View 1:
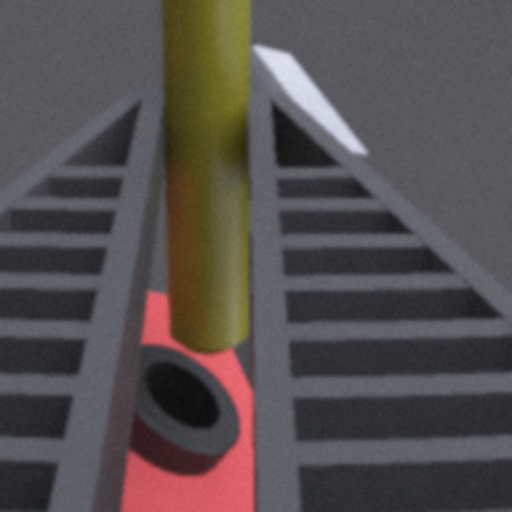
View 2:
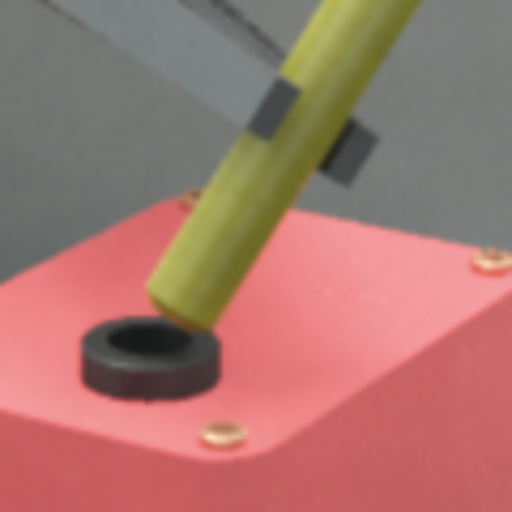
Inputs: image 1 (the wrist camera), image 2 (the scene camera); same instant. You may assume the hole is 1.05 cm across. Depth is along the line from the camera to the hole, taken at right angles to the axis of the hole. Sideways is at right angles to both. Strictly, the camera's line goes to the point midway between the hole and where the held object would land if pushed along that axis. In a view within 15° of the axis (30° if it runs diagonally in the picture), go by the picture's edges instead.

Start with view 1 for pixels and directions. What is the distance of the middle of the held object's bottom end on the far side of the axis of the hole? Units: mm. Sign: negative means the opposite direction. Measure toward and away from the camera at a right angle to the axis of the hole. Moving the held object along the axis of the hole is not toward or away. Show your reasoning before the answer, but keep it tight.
View 1: leading end at x=208, y=341, hole at x=183, y=395
View 2: leading end at x=173, y=318, hole at x=149, y=339
Let g be the gap along the axis, d the offset away from view 1's camera, and s the offset to the right in view 1
s ≈ -1.8 mm
In view 1 it looks 7.0 mm out along the axis: 0.83 g + 0.56 d = 7.0
In view 2 it looks 2.5 mm out along the axis: 0.93 g - 0.36 d - 0.06 s = 2.5
Solving: g = 4.7 mm, d = 5.5 mm
Answer: +5.5

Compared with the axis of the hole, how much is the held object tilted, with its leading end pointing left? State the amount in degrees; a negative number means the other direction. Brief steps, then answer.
Leading end at x=208, y=341
30 mm back along its center line: x=206, y=106
If it were straight, that would be at x=355, y=159
The difference has a component of 149.7 px left
At about 9.03 px/mm, that's 149.7 / 9.03 = 16.6 mm
Its upper end leans asin(16.6 / 30) = 34° that way, so its leading end points right
Answer: -34
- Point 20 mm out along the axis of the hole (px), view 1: x=279, y=280
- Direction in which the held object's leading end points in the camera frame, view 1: [0.00, 0.96, 0.28]
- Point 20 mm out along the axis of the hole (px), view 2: x=150, y=178
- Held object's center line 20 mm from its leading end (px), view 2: x=264, y=173
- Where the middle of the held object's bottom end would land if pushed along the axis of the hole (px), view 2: x=173, y=355
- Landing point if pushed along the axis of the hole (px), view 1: x=187, y=366
